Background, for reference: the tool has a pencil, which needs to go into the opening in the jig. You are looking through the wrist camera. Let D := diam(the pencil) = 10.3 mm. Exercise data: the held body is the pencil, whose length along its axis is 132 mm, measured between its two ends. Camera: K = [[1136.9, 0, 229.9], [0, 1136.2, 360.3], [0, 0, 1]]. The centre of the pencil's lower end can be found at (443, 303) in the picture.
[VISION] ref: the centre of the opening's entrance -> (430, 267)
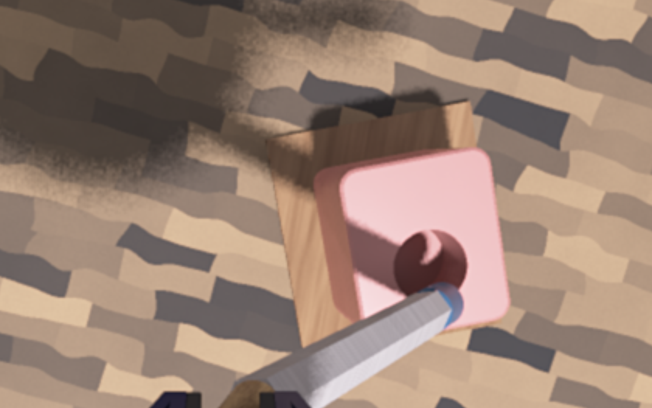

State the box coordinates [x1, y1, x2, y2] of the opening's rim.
[393, 229, 467, 304]
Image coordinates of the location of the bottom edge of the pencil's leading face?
(443, 321)
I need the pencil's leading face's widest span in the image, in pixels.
35 px
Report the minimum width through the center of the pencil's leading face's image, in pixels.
34 px
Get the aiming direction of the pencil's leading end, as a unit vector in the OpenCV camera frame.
[0.42, -0.18, 0.89]
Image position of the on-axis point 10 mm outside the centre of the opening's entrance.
(440, 270)
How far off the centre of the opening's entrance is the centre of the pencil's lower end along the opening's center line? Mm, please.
Can't tell exactly when looking along the axis: about 0 to 23 mm. A side view would settle it.
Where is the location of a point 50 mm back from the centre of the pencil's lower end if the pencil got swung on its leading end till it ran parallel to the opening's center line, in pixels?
(505, 335)
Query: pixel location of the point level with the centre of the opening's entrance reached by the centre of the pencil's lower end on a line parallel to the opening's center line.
(433, 298)
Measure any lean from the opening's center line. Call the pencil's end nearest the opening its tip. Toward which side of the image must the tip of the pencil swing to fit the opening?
Left
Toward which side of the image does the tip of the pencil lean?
Right
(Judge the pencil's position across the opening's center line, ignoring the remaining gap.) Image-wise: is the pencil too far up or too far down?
Too far down
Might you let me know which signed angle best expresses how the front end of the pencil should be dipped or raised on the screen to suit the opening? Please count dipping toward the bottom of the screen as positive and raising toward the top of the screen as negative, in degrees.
+1.7°
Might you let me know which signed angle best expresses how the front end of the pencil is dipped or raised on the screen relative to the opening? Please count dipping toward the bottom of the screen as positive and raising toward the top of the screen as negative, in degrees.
-1.7°
